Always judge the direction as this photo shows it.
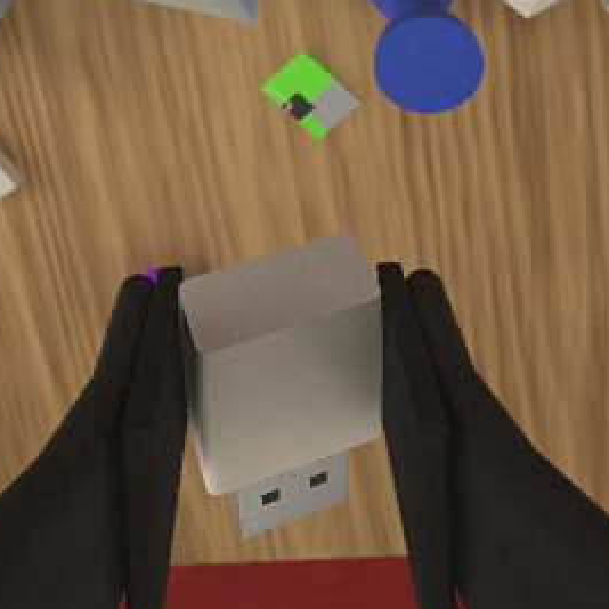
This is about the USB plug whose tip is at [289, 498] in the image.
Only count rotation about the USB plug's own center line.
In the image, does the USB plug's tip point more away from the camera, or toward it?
Away
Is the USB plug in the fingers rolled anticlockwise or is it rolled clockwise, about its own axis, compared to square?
Anticlockwise
